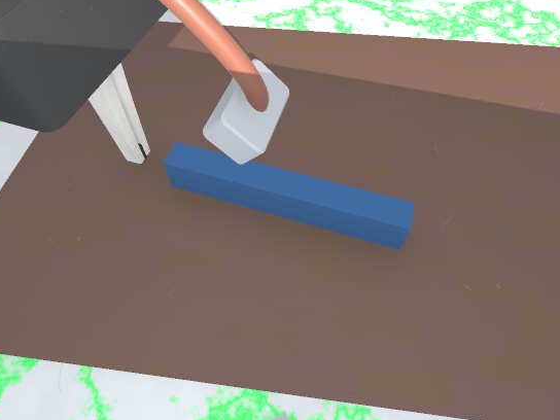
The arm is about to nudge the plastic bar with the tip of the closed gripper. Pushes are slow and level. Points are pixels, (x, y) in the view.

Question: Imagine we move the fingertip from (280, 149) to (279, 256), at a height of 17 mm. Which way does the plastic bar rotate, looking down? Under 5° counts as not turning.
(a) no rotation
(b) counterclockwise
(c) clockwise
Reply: b
